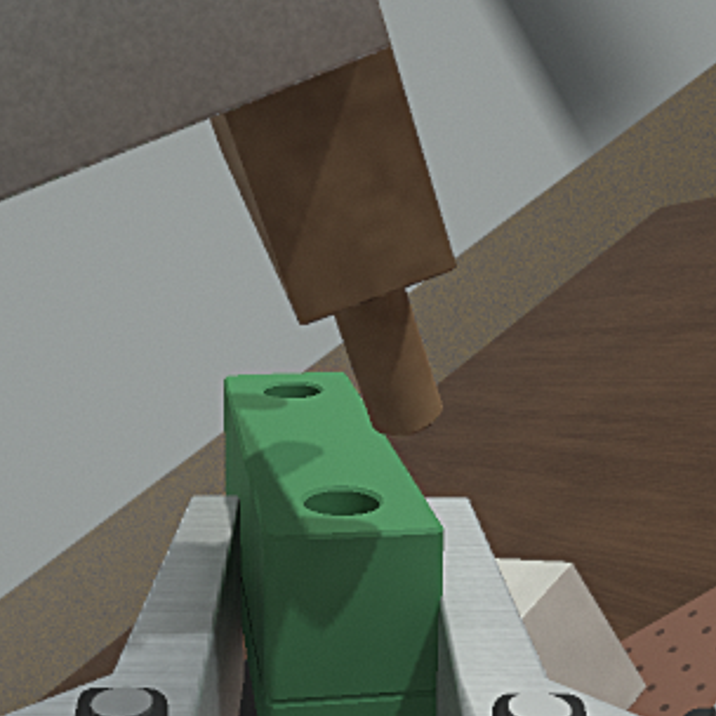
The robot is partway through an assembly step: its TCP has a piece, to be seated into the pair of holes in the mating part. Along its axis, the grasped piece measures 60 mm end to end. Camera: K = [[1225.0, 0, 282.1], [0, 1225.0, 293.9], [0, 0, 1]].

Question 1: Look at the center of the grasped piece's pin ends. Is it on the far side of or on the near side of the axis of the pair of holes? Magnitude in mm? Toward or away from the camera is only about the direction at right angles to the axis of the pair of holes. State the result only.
12 mm to the near side

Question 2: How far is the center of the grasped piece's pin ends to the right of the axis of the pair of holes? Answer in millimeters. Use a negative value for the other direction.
+5

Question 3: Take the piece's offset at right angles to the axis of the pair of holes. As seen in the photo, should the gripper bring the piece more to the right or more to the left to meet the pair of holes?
It should bring it more to the left.

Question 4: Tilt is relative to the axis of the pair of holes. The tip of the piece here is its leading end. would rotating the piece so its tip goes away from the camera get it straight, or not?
no

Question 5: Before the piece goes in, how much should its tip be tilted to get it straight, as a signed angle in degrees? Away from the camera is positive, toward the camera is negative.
-12°

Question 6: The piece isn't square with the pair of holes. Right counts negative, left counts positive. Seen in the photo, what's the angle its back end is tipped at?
18°

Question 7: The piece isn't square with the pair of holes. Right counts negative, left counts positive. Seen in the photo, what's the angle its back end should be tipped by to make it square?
-18°
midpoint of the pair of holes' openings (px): (313, 437)
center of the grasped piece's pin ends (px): (359, 334)
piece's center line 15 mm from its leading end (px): (315, 202)
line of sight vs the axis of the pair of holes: 72°
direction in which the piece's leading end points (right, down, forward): [0.31, 0.87, 0.37]
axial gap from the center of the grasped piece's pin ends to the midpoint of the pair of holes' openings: 15 mm
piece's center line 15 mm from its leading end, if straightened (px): (361, 188)
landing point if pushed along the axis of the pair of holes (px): (358, 473)
